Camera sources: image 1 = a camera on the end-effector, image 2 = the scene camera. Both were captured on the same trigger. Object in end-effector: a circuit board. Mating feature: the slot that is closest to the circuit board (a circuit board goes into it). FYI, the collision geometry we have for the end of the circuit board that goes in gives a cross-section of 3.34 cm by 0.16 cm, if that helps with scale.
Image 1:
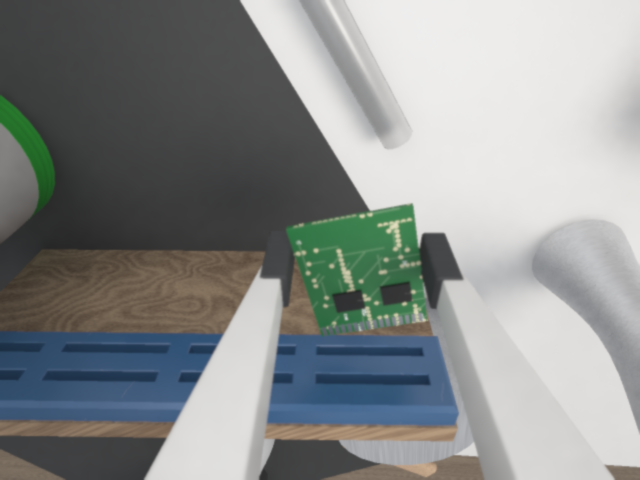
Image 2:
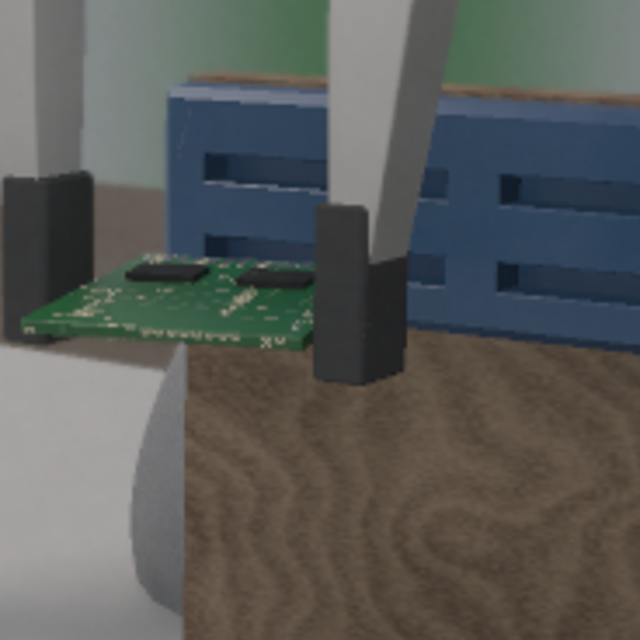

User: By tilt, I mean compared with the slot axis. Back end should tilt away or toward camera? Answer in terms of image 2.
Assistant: away

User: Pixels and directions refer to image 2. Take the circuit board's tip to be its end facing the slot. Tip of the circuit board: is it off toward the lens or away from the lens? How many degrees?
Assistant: Away from the lens, 12°

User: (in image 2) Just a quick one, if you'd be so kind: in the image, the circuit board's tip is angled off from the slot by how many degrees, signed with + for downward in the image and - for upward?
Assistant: -6°

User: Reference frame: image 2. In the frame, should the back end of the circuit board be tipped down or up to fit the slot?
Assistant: up

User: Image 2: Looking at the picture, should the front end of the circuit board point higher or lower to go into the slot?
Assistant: lower

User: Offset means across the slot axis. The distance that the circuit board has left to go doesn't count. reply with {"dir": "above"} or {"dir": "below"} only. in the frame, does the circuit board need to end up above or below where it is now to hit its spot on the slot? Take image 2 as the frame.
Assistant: {"dir": "below"}

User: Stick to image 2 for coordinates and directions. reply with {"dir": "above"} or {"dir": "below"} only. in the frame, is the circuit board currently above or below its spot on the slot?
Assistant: {"dir": "above"}

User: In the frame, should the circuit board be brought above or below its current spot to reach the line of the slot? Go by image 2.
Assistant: Below
